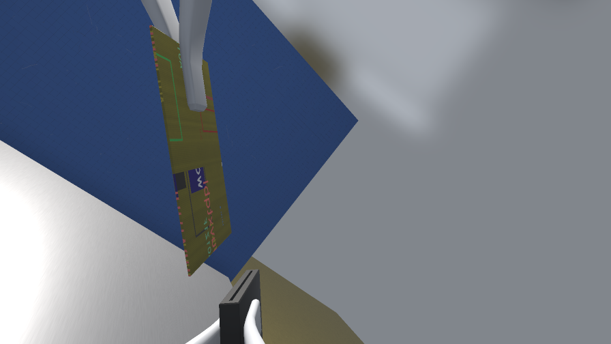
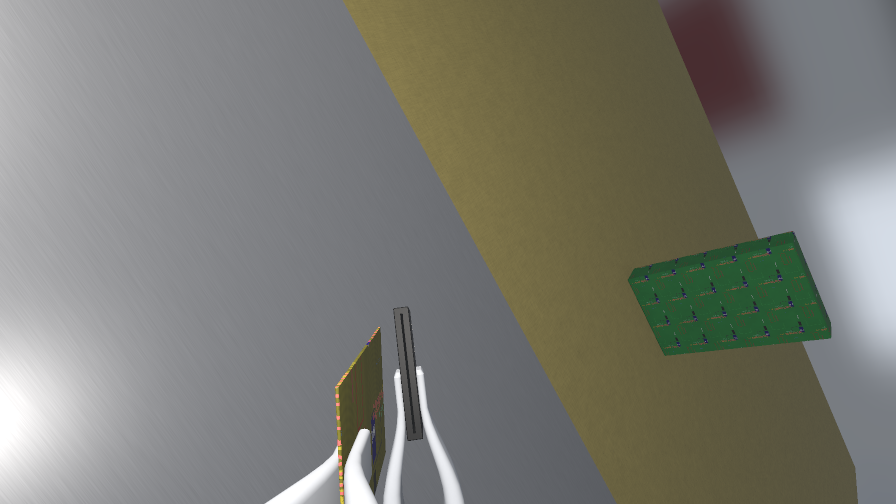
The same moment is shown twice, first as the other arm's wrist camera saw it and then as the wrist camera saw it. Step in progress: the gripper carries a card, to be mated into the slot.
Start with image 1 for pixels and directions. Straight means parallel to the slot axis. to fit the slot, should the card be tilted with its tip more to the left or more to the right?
left
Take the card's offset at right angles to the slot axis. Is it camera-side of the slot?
Yes.
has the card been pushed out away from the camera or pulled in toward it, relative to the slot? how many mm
pulled in toward the camera, 2.2 mm
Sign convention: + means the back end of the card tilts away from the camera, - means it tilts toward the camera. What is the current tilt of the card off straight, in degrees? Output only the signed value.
-10
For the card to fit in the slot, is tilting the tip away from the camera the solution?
No
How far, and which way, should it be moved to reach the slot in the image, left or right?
11.9 mm right
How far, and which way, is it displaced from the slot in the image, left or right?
11.9 mm left
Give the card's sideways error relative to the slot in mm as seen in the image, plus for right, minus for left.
-11.9 mm
